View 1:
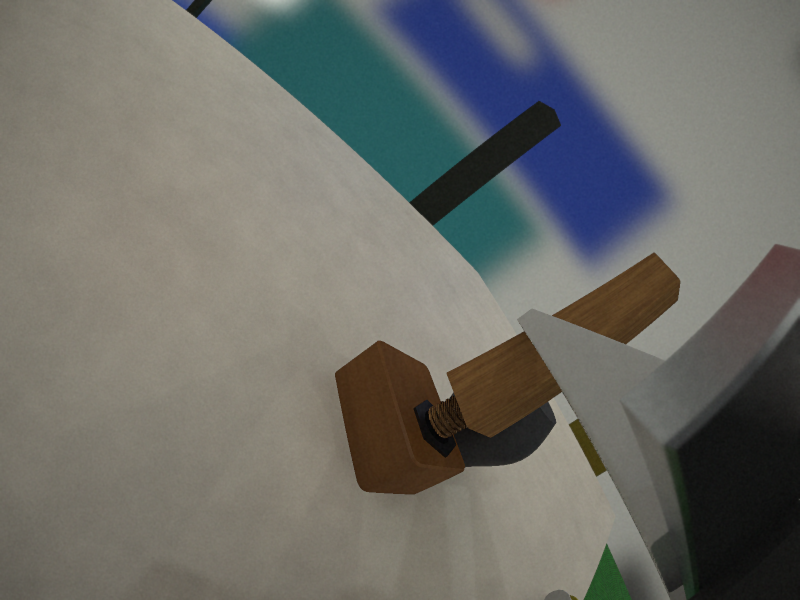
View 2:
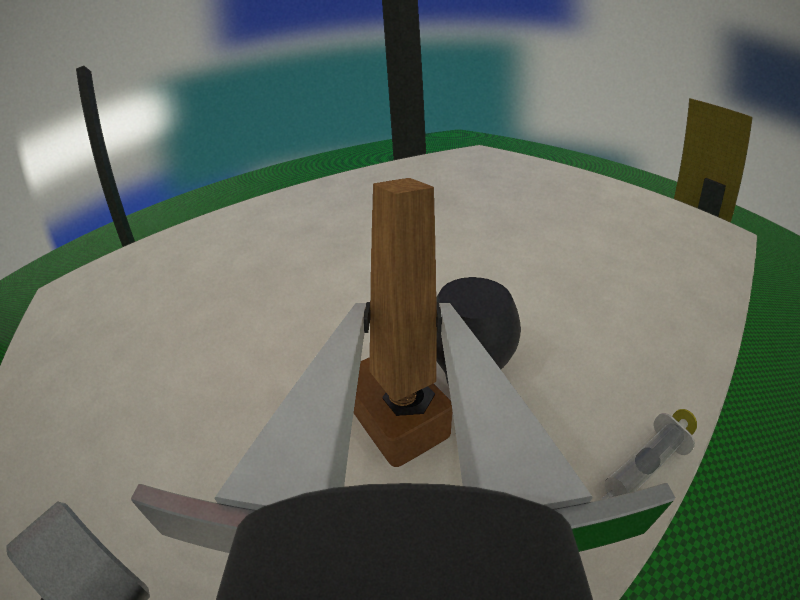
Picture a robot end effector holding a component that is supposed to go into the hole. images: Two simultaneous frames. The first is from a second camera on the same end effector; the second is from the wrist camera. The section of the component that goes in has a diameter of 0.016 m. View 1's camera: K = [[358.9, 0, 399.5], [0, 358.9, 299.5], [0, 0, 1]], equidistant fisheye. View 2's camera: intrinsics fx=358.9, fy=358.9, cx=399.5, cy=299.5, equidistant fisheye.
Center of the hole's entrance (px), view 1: (436, 426)
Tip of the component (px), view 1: (437, 423)
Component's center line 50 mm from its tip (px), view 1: (538, 366)
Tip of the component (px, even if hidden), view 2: (402, 395)
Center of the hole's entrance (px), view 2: (408, 395)
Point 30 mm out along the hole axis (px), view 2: (406, 357)
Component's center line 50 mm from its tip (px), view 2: (402, 325)
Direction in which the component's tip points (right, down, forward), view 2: [0.00, 0.83, 0.55]
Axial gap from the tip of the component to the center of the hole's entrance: 3 mm
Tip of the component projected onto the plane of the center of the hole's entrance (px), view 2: (402, 399)
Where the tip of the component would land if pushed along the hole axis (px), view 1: (432, 426)
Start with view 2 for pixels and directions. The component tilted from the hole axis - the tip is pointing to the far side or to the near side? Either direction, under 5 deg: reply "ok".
ok
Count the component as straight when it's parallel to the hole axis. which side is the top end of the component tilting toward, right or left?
right
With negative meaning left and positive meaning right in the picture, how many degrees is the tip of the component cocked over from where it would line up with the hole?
-3°
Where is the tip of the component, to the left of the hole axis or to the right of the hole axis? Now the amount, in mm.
Left, 3 mm
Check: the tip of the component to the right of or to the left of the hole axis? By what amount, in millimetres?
Left, 3 mm
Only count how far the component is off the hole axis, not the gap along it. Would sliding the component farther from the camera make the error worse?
No
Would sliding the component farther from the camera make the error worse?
No
